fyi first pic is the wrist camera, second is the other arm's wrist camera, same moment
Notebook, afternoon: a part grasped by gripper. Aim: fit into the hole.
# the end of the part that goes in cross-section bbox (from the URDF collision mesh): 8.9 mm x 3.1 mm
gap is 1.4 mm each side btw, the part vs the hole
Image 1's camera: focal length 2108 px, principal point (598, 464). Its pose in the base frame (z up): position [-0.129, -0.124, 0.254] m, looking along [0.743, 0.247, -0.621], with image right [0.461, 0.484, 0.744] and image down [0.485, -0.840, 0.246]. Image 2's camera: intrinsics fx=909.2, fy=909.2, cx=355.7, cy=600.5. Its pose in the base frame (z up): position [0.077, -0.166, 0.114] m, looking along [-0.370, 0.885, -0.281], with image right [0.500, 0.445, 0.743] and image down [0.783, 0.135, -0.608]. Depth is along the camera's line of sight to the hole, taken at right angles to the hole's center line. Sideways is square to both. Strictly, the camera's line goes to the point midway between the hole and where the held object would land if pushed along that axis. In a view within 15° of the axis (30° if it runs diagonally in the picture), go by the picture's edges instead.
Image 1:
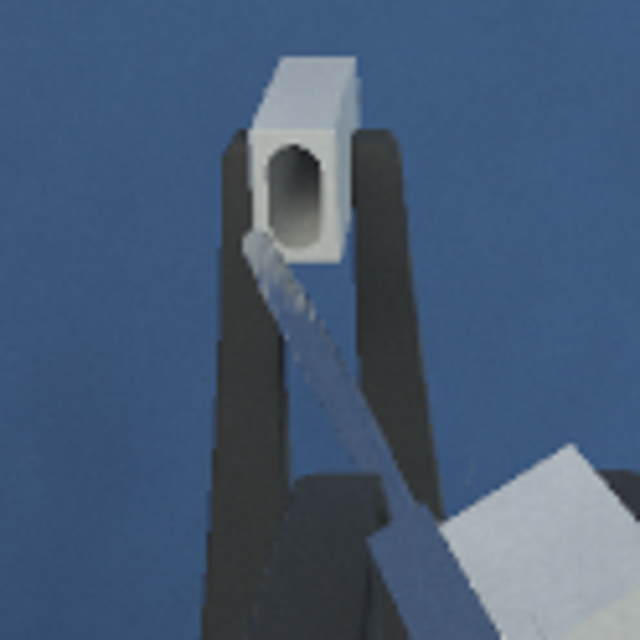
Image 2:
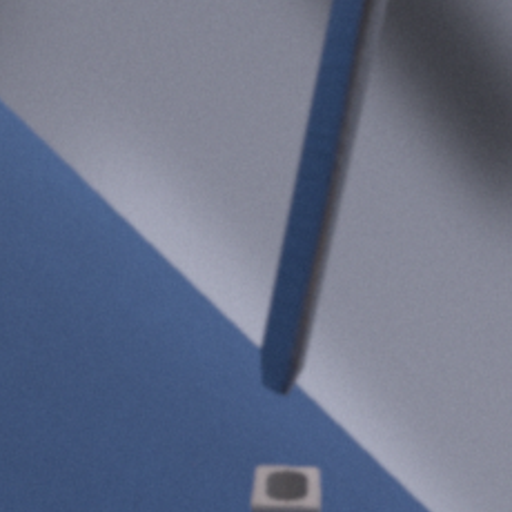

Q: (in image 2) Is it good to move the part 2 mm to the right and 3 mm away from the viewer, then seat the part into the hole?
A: Not yet. Swing the part's back end 12° to the left and 5° toward the viewer, pivoting on its leading end. Turn it 29° clockwise, as seen from its back end. Then make that move, and slide it straight in.
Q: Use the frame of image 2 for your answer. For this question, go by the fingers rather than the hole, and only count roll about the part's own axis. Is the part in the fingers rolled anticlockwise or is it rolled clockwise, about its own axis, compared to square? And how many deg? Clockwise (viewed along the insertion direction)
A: 30° anticlockwise
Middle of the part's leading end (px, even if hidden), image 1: (268, 260)
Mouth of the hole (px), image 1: (295, 197)
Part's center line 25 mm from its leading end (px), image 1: (296, 315)
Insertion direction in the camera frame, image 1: [-0.05, -0.38, 0.92]
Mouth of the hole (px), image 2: (286, 485)
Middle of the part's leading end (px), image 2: (274, 389)
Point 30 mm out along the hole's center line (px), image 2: (289, 261)
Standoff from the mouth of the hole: 14 mm
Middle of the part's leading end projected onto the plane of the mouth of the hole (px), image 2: (274, 492)
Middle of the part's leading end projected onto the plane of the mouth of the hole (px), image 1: (281, 221)
